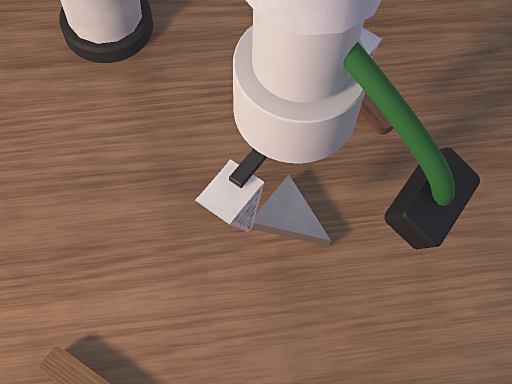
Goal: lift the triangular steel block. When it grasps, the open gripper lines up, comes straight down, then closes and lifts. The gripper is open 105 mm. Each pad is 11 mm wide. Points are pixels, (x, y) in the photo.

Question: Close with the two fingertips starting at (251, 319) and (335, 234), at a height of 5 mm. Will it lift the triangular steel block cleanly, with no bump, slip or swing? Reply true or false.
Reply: false
